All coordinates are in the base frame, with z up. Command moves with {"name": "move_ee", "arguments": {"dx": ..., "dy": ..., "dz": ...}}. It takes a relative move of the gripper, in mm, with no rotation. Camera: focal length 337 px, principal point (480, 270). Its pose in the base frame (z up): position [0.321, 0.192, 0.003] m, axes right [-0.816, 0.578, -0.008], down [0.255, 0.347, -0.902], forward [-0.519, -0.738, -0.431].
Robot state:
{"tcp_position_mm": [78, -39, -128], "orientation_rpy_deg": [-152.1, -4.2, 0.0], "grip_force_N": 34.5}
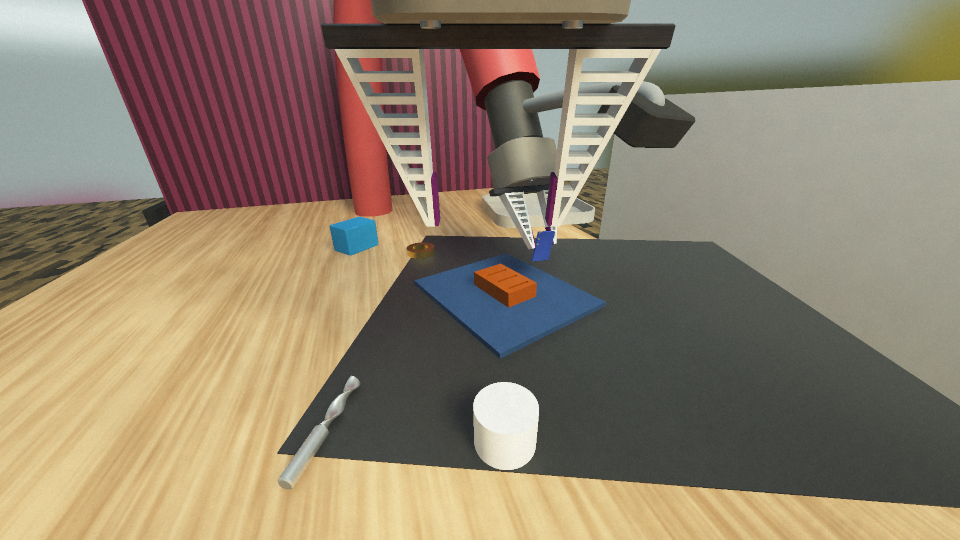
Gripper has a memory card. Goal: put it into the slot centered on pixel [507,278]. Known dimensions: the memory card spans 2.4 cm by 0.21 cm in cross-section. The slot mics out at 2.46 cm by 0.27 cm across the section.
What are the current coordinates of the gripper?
[78, -39, -128]
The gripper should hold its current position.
{"name": "move_ee", "arguments": {"dx": 0, "dy": 0, "dz": 0}}
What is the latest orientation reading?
[-152.1, -4.2, 0.0]
